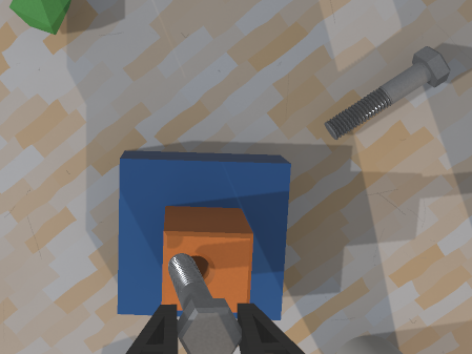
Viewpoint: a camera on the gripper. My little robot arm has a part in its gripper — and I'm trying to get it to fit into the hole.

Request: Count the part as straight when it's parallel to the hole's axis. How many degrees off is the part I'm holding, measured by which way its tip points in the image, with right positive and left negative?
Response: -8°
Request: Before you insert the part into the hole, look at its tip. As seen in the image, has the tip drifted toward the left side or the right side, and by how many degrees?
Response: The left side, 8 degrees
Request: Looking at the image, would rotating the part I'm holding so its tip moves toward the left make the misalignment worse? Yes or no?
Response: Yes
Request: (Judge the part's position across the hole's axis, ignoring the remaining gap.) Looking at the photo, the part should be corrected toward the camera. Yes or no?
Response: No
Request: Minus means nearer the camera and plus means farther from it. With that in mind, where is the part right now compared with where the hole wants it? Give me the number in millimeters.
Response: -4.4 mm
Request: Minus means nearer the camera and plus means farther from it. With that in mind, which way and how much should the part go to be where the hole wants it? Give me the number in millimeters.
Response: +4.4 mm
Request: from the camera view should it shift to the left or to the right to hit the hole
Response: to the right
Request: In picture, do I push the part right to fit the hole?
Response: Yes
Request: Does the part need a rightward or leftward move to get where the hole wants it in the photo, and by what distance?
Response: Rightward, 5.2 mm
